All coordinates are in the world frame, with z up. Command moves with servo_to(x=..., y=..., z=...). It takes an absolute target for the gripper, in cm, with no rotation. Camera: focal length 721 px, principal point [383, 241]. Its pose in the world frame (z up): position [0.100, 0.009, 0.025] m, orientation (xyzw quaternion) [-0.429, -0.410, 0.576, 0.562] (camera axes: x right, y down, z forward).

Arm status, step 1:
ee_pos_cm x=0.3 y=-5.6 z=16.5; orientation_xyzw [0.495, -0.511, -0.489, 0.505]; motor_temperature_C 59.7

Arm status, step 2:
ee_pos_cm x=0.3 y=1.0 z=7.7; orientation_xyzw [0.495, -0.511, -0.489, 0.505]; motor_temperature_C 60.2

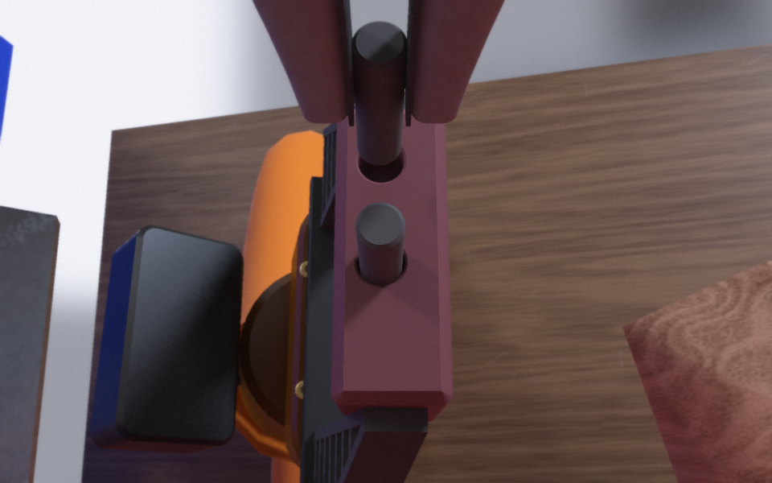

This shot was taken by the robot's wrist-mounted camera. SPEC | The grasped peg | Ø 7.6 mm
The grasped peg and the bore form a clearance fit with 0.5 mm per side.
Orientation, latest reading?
[0.495, -0.511, -0.489, 0.505]

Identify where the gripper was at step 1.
x=0.3 y=-5.6 z=16.5
